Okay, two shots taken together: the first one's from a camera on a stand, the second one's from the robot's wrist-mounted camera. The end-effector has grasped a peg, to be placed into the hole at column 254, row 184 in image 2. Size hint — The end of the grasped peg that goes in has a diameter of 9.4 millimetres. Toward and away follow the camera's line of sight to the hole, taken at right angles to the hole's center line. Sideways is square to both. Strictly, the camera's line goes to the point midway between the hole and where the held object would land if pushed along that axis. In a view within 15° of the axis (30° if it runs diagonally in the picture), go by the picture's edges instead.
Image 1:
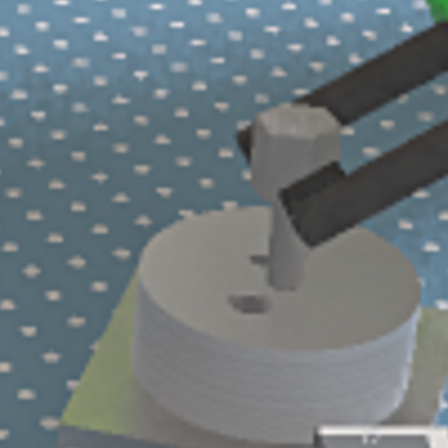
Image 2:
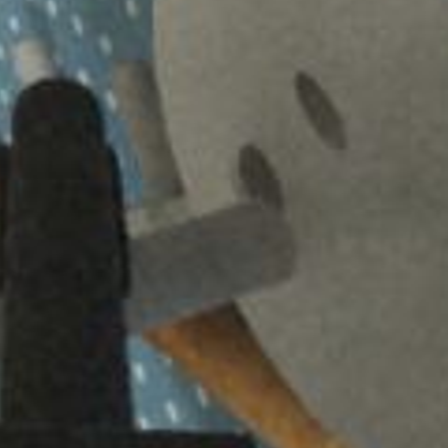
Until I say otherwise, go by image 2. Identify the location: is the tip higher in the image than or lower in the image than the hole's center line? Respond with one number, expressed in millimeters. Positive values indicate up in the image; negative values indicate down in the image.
-6.4

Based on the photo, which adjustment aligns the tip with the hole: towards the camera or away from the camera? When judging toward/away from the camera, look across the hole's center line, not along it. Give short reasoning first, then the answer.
Image 2: tip at (276, 237), hole at (254, 184)
Image 1: tip at (284, 284), hole at (250, 302)
Let g be the gap along the axis, d the offset away from image 2's camera, and s the offset downward in image 2
s ≈ 6.4 mm
In image 2 it looks 0.1 mm out along the axis: 0.87 g + 0.5 d - 0.01 s = 0.1
In image 1 it looks 5.2 mm out along the axis: 0.86 g - 0.48 d - 0.17 s = 5.2
Solving: g = 3.8 mm, d = -6.3 mm
Final answer: away

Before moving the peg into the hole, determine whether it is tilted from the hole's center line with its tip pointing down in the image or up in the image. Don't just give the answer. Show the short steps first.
Tip at (276, 237)
20 mm back along its center line: (137, 283)
If it were straight, that would be at (138, 293)
The difference has a component of 9.6 px up in the image
At about 9.99 px/mm, that's 9.6 / 9.99 = 1.0 mm
Its back end leans asin(1.0 / 20) = 3° that way, so its tip points down in the image
Final answer: down

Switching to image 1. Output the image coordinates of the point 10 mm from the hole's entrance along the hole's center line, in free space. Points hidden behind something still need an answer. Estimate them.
(254, 268)

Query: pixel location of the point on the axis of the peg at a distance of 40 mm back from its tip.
(296, 141)

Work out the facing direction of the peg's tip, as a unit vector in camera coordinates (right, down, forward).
[0.00, 0.85, 0.52]

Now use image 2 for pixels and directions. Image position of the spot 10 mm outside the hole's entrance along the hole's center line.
(192, 207)

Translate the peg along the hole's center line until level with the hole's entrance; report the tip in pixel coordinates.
(301, 226)

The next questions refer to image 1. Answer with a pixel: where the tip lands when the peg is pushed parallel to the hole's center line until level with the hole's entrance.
(283, 298)
